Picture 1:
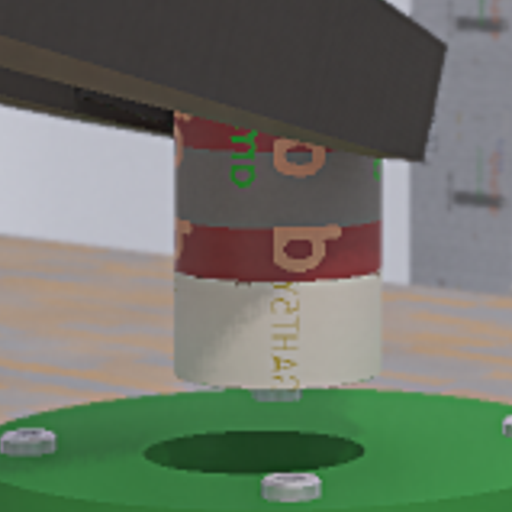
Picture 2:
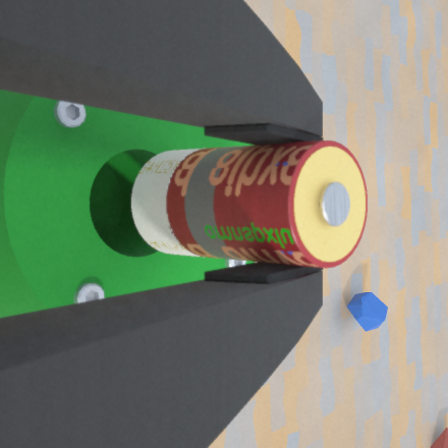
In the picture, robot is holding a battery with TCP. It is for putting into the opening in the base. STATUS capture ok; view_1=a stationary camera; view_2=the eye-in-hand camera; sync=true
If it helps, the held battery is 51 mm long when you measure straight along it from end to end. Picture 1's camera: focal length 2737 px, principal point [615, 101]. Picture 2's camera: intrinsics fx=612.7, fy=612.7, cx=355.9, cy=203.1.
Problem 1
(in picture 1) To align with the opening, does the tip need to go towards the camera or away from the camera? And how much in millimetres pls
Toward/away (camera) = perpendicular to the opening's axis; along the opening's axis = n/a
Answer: 3 mm towards

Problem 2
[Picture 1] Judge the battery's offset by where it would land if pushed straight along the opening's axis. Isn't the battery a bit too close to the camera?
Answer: No

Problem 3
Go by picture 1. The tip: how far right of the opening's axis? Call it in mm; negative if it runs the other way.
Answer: +3

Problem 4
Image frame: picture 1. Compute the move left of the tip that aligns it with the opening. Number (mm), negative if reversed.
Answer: +3

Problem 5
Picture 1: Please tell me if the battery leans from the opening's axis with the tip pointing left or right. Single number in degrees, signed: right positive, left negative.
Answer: 0
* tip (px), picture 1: [277, 373]
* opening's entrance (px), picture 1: [254, 451]
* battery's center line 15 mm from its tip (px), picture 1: [278, 254]
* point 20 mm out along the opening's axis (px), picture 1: [254, 291]
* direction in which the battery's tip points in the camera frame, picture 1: [-0.02, 1.00, 0.07]
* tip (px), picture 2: [176, 202]
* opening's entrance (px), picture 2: [139, 203]
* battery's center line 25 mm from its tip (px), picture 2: [246, 203]
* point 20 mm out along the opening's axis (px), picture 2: [191, 203]
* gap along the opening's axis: 9 mm
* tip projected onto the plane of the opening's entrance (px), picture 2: [153, 202]
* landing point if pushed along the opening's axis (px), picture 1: [277, 446]

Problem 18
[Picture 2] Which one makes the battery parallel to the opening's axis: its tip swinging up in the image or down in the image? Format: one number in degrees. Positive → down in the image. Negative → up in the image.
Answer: 0
